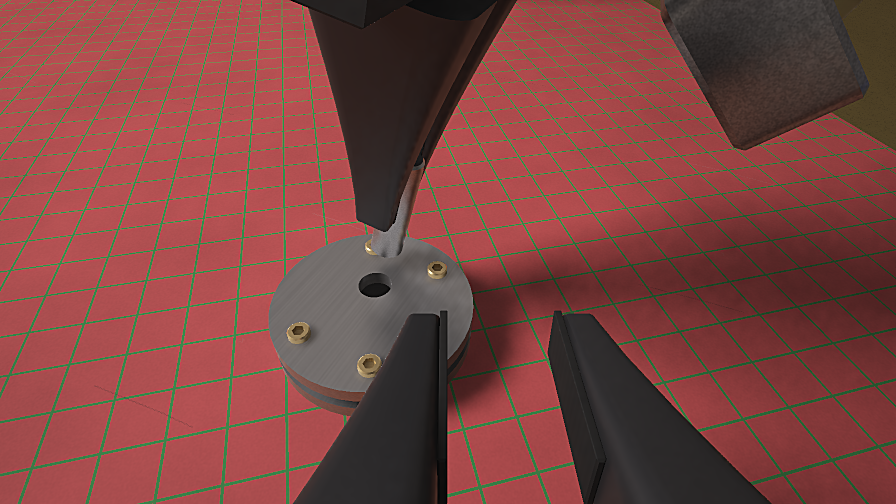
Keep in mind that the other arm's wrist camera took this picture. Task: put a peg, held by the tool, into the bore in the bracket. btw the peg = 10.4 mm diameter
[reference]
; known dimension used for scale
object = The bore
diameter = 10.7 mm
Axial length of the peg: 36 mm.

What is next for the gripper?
Swing the peg's tail end 13 deg left, pivoting on its tip. Shift the peg 5 mm left and 10 mm towards the camera. Then guide it straight in.
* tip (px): (386, 247)
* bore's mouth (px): (375, 284)
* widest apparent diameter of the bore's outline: 34 px
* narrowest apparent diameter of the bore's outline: 24 px
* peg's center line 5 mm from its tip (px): (388, 236)
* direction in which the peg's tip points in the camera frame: [-0.25, 0.70, 0.67]
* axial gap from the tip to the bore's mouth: 6 mm
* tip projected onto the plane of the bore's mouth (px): (387, 261)
